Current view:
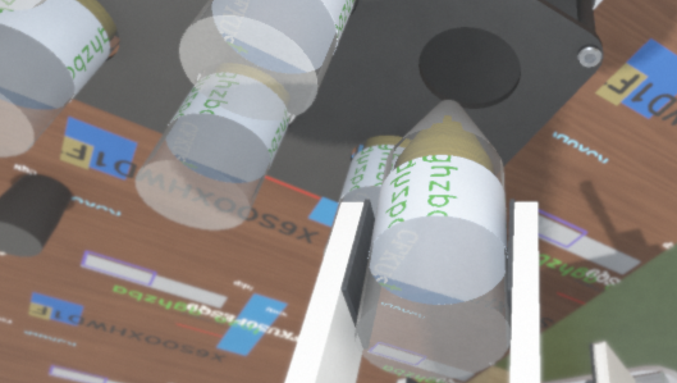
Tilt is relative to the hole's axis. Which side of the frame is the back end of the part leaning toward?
Right

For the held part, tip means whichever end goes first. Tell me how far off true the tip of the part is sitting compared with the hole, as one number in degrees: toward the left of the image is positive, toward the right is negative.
3°

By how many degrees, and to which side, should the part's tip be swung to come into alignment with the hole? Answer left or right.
3 degrees, right

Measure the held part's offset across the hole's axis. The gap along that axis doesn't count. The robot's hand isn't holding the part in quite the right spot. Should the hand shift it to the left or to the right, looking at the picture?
It should shift it to the right.

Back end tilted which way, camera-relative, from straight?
Toward the camera.

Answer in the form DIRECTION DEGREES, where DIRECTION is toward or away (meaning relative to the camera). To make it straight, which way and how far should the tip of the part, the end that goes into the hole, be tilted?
toward 6

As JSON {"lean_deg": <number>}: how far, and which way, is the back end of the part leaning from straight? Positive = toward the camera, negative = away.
{"lean_deg": 6}
